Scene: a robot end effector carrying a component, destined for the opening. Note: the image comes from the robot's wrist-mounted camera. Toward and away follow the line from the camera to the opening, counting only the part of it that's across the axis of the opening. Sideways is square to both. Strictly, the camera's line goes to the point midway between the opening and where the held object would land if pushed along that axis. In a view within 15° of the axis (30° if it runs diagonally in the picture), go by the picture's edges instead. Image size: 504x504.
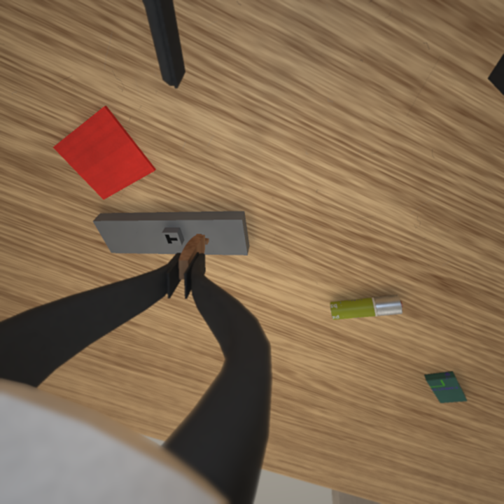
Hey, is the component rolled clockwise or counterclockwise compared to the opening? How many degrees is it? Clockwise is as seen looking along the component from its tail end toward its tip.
Unclear from this view: probably between 20° clockwise and 10° counterclockwise. A closer look or another angle would help.
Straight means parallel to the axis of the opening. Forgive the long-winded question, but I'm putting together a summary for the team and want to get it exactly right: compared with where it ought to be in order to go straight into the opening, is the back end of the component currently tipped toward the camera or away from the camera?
Toward
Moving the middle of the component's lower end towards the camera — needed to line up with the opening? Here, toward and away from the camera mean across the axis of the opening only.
no
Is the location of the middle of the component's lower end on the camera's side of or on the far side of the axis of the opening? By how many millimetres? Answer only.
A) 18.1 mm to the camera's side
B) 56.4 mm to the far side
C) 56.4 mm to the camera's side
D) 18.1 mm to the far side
A
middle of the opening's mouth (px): (171, 239)
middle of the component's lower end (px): (203, 239)
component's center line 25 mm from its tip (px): (196, 250)
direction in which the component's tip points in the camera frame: [-0.01, -0.25, 0.97]
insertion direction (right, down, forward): [0.15, -0.65, 0.74]
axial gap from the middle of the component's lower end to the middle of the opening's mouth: 6.1 mm
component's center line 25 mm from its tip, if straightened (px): (191, 267)
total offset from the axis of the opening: 25.5 mm
